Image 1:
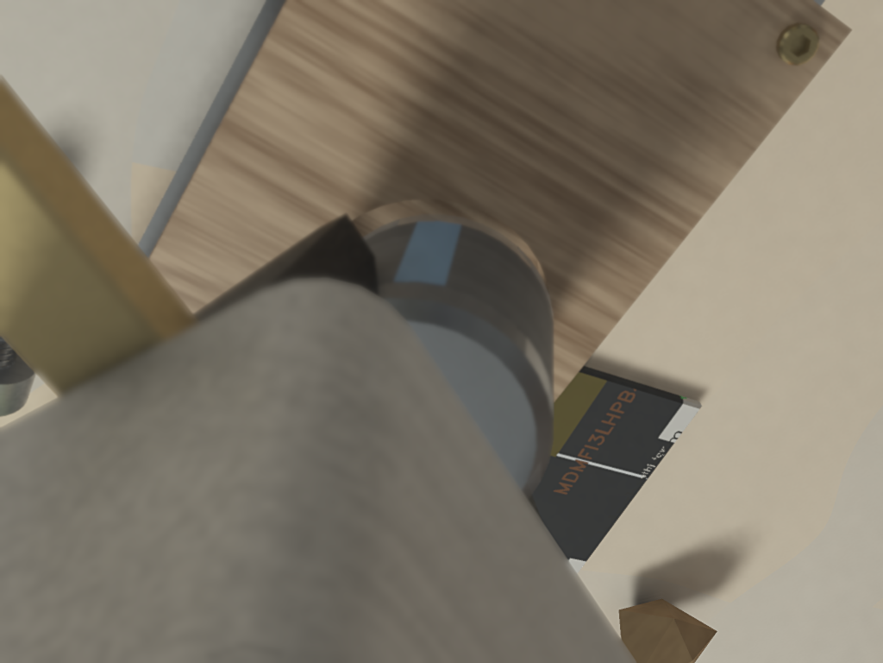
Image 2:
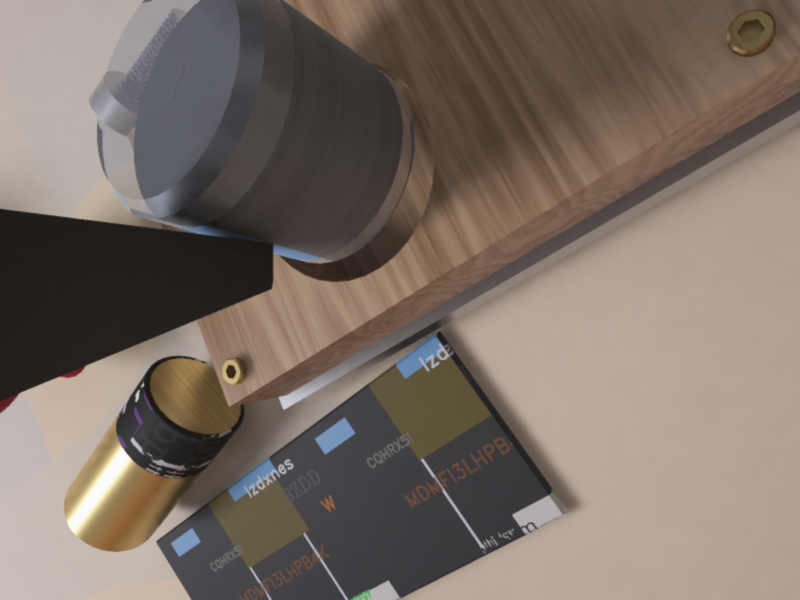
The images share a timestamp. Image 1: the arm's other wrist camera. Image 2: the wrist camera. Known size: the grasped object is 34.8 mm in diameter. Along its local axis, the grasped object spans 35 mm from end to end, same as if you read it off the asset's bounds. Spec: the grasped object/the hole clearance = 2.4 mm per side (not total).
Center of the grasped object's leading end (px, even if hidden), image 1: (439, 318)
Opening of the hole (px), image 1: (424, 318)
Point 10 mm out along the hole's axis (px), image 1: (427, 350)
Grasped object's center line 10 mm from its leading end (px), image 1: (431, 347)
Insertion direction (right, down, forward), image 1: [-0.05, -0.49, 0.87]
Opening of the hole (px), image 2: (336, 172)
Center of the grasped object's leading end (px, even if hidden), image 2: (338, 167)
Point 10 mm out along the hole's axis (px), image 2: (301, 161)
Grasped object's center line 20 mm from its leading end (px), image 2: (250, 125)
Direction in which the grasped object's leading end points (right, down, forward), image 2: [0.58, 0.14, 0.80]
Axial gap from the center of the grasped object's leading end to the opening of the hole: 2.8 mm
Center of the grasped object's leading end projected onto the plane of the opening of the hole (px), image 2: (348, 170)
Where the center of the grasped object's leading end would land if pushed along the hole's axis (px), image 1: (438, 310)
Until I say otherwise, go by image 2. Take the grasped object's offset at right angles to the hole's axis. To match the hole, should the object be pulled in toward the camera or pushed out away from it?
Pushed out
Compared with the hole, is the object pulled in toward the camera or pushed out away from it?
Pulled in
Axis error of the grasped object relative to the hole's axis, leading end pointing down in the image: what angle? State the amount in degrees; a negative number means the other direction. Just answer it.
6
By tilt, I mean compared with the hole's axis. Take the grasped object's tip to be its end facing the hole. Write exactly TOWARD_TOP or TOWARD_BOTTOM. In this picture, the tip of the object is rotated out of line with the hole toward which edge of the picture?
TOWARD_BOTTOM
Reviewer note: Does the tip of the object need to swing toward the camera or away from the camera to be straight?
The tip needs to swing 8° away from the camera.
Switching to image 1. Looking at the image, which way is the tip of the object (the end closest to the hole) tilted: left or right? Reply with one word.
right
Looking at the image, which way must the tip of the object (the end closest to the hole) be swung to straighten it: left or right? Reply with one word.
left
